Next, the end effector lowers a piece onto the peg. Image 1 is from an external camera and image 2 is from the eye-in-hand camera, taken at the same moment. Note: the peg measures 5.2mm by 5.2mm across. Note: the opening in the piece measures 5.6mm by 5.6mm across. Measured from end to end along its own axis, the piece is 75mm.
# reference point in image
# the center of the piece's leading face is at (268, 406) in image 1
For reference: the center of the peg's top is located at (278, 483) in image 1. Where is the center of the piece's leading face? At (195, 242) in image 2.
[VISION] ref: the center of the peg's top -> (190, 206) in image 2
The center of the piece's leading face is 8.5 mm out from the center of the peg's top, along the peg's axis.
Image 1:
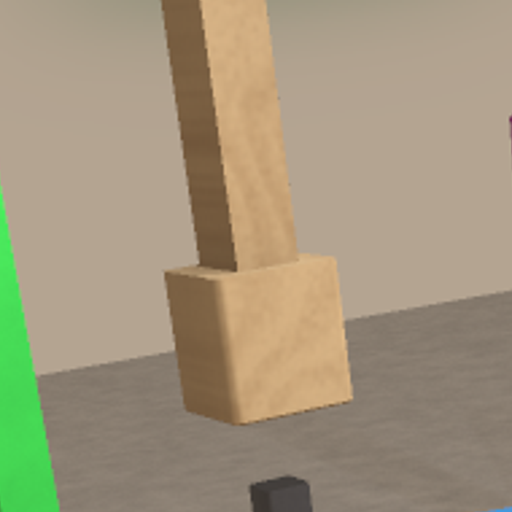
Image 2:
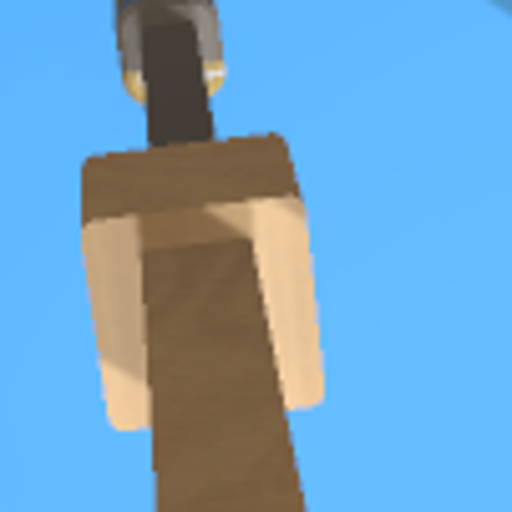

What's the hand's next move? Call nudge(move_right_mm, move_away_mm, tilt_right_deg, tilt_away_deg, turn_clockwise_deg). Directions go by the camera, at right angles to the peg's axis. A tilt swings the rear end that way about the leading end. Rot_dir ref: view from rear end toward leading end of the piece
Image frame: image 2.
nudge(0.0, 0.0, 0, 0, 0)
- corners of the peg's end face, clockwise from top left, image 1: (247, 484), (289, 475), (310, 482), (267, 492)
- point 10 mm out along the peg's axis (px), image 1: (266, 392)
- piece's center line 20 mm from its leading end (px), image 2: (208, 343)
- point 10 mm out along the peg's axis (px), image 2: (196, 249)
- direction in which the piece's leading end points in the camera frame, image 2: [-0.08, -0.47, 0.88]
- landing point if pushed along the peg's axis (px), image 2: (190, 206)
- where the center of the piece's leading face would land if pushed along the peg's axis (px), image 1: (278, 483)
